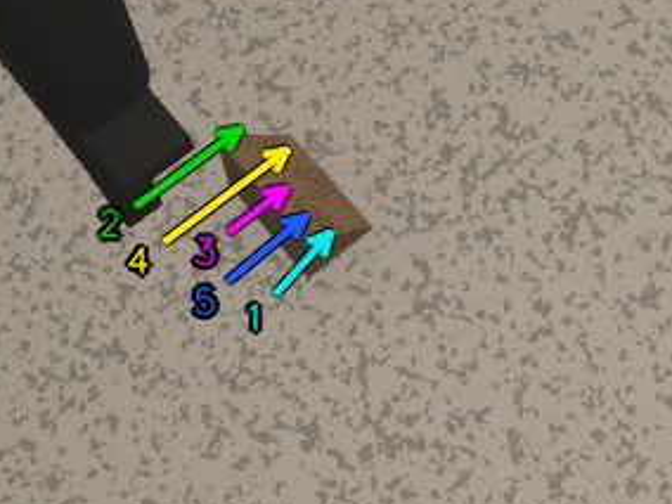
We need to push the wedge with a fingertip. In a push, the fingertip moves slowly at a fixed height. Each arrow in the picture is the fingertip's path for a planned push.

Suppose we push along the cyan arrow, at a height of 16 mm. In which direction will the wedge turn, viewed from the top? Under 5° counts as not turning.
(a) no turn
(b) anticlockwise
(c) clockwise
b
